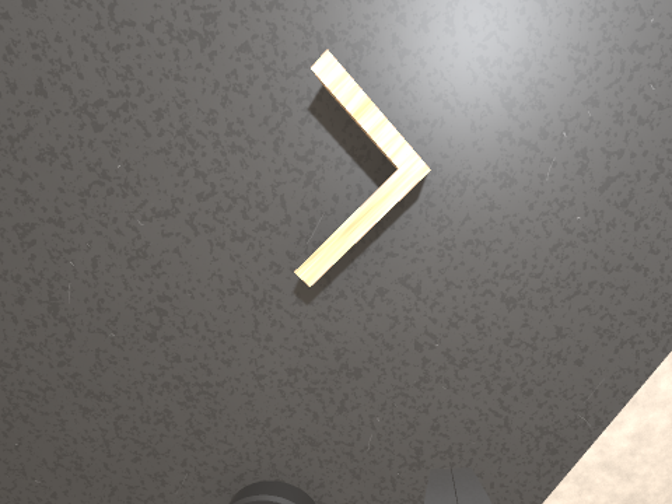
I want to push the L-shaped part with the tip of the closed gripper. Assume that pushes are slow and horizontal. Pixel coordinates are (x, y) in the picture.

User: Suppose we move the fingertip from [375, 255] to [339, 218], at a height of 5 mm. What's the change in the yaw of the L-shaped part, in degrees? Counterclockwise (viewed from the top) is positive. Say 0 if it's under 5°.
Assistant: -21
